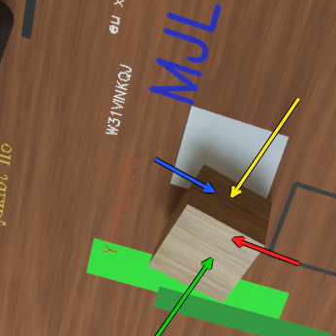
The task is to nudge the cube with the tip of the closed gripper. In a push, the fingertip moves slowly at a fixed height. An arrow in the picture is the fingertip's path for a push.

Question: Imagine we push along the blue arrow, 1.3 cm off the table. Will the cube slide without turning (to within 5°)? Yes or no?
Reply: No

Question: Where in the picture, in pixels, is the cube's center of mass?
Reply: (213, 232)

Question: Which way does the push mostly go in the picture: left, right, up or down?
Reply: right

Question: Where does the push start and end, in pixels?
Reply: From (155, 159) to (212, 190)
